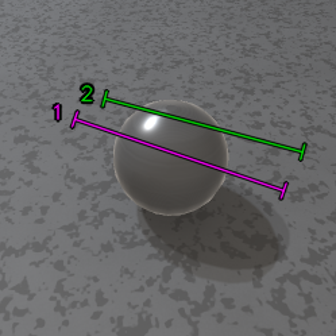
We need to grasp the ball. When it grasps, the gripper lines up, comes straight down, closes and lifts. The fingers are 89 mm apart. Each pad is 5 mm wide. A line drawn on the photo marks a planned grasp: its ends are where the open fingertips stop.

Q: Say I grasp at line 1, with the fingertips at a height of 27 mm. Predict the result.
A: It's held firmly, and lifts cleanly.
